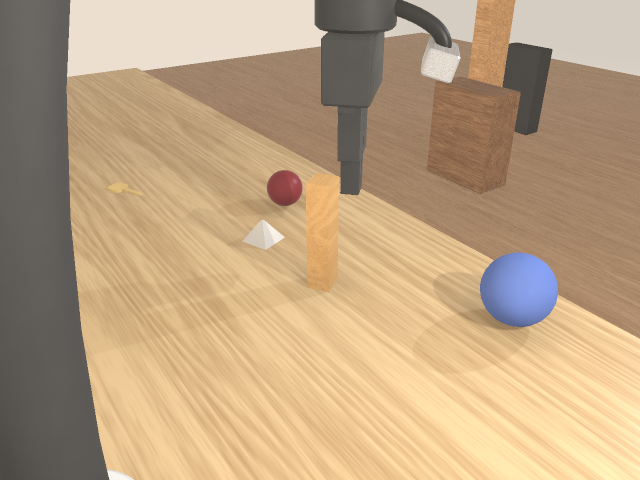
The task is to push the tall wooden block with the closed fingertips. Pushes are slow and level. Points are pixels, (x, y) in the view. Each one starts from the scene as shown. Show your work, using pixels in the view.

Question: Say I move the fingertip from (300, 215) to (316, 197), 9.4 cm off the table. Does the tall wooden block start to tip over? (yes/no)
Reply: Center of mass: (322, 234)
The push is 9.4 cm up, and the edge of the base is 1.4 cm past the center of mass.
Tipping takes table friction over about 0.1, and most tables have more.
Answer: yes

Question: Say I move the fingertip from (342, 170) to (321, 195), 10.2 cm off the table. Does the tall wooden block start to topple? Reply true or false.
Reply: Center of mass: (322, 234)
The push is 10.2 cm up, and the edge of the base is 1.3 cm past the center of mass.
Tipping takes table friction over about 0.1, and most tables have more.
Answer: true
